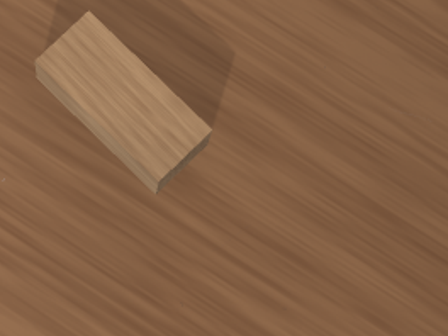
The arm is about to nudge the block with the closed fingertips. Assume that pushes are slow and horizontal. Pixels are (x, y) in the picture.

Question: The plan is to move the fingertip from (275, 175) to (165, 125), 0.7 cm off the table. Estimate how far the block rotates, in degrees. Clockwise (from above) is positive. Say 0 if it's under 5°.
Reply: 0
